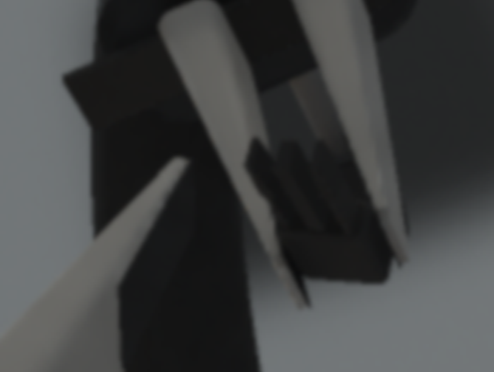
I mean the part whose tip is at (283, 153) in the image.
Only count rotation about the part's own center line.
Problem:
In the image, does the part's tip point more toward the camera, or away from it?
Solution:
Toward
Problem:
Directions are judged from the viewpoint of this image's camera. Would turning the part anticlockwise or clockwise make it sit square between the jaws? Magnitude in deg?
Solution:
Anticlockwise, 31°
